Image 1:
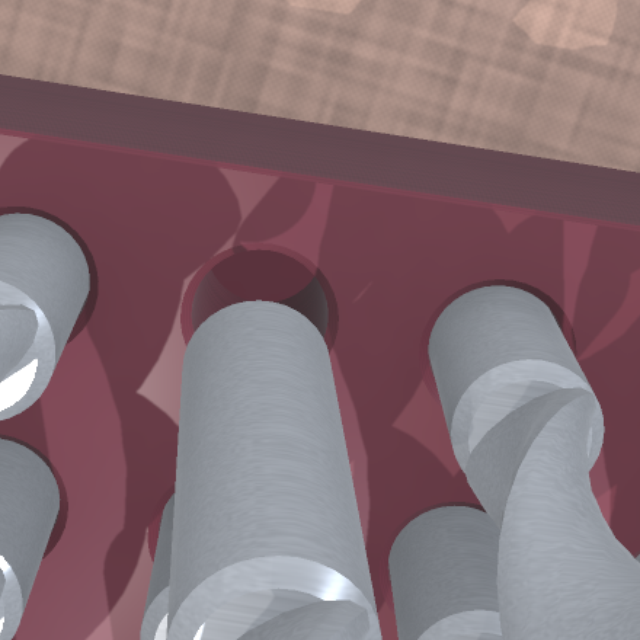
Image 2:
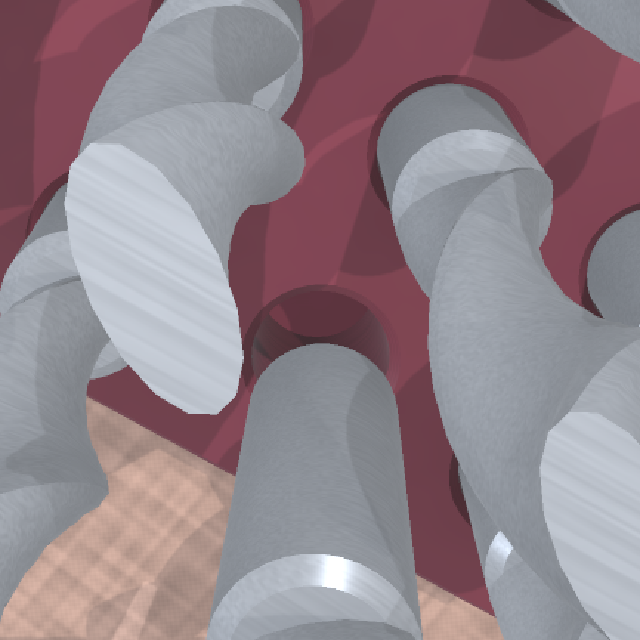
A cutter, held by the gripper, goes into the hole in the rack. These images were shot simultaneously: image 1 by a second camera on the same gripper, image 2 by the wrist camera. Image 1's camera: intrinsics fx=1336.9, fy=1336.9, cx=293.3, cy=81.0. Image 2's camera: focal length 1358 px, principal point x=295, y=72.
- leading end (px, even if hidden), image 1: x=256, y=363
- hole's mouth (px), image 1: x=259, y=318
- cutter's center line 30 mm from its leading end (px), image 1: x=269, y=571
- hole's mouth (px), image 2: x=320, y=360
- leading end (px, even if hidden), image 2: x=323, y=410
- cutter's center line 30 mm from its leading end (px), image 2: x=316, y=588
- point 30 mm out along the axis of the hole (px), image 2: x=328, y=529
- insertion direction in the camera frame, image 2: [0.00, -0.19, 0.98]
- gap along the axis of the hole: 1.05 cm
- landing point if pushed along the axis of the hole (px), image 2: x=320, y=361
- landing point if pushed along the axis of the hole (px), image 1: x=259, y=318

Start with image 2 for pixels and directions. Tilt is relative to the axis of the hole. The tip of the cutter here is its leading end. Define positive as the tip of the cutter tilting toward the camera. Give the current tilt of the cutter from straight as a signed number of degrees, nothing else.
-4

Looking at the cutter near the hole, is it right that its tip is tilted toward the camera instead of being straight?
No

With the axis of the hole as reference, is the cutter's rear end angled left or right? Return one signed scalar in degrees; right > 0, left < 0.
-2
